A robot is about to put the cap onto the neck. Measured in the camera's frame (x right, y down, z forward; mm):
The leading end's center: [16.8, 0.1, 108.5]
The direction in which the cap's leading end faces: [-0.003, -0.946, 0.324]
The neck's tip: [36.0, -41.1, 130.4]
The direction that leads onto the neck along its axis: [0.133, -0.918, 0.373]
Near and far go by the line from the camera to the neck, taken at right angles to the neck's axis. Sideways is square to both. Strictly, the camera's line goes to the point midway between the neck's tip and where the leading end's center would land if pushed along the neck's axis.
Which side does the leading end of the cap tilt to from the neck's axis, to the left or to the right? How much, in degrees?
7 degrees left

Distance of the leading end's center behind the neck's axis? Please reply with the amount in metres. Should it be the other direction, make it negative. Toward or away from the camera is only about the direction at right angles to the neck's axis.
-0.0069

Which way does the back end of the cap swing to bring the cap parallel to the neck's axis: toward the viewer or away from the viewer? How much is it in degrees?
4 degrees toward

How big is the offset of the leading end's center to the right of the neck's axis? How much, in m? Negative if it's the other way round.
-0.0118
